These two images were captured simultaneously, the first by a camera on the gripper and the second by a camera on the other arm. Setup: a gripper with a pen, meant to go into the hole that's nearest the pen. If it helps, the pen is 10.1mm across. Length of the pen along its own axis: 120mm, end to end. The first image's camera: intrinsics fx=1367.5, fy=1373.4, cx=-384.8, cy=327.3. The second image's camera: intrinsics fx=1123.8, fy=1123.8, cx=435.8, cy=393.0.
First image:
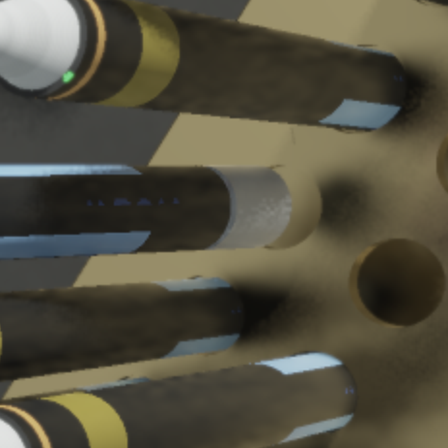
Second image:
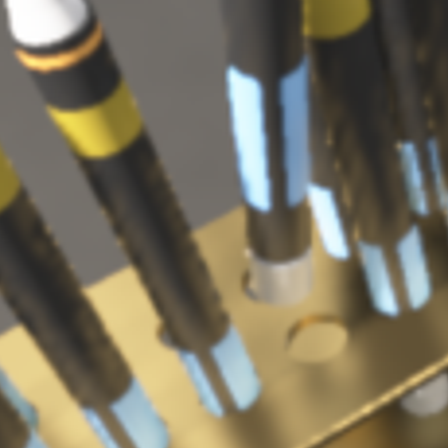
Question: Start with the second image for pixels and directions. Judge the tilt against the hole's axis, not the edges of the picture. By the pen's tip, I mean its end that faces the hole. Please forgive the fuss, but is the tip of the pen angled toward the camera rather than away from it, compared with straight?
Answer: No
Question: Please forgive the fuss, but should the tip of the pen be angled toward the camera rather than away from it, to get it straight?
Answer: Yes
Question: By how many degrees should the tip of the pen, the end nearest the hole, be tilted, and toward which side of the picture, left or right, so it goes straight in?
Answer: 10° to the right
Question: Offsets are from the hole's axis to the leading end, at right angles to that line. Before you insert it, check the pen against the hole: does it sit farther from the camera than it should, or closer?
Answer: Farther
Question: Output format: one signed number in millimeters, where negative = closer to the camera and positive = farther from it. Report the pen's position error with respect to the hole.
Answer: 2.1
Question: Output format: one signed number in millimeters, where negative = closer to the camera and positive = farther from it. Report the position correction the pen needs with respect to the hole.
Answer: -2.1
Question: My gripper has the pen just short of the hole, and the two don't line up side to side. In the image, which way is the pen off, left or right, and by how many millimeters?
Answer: Left, 2.3 mm
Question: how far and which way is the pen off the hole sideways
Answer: 2.3 mm left
